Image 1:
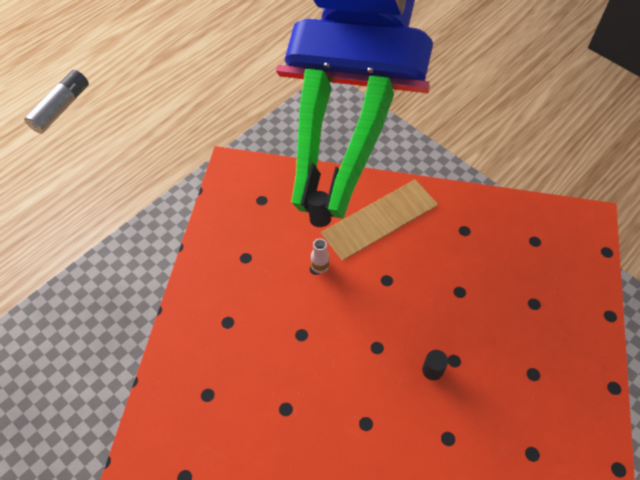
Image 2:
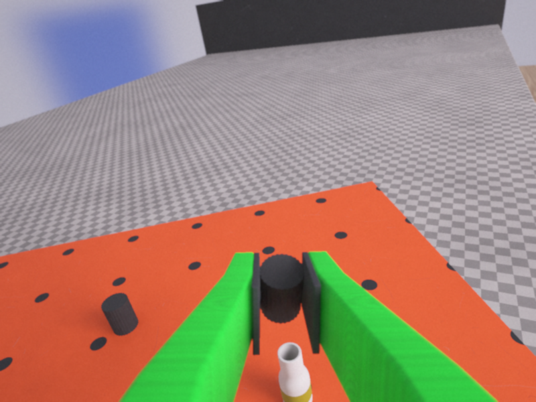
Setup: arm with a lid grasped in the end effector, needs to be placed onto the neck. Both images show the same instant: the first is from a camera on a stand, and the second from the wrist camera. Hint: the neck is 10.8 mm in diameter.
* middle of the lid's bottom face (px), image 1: (320, 219)
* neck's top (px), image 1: (320, 244)
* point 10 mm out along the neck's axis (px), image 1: (320, 237)
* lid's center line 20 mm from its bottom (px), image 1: (318, 200)
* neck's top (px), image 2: (289, 352)
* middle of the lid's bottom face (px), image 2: (280, 305)
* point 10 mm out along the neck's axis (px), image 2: (286, 337)
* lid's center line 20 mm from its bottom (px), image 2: (281, 274)
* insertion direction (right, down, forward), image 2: [0.15, 0.86, 0.49]
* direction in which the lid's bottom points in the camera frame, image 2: [0.00, 0.76, 0.65]
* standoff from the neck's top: 31.9 mm
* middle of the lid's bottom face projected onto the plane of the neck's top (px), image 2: (289, 356)
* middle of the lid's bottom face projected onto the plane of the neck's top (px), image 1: (320, 241)
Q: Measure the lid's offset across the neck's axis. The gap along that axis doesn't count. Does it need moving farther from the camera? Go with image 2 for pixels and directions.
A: Yes.
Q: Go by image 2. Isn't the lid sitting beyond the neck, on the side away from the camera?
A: No
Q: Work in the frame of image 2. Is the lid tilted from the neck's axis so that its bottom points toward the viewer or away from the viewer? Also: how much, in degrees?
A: away, 12°
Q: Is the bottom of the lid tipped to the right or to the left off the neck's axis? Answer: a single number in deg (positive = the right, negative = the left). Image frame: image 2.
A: -7
